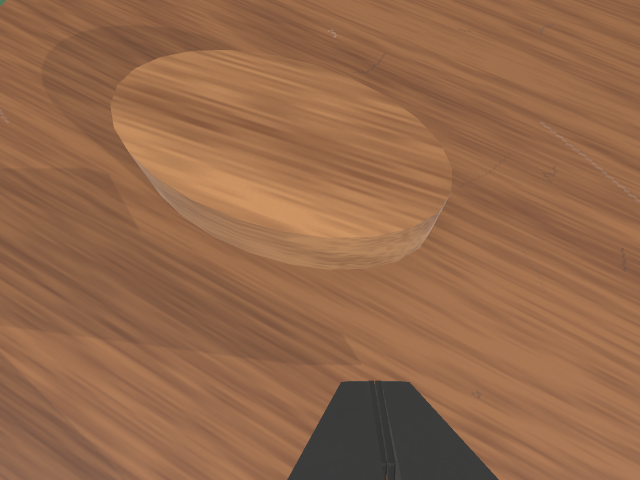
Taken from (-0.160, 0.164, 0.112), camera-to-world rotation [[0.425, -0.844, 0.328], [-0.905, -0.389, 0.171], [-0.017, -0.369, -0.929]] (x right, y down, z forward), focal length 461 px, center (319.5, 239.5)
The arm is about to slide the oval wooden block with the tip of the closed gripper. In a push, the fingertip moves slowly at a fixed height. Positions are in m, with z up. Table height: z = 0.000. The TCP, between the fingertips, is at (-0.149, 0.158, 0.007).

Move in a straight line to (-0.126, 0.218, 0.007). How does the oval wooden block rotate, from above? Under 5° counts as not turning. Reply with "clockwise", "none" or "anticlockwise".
clockwise
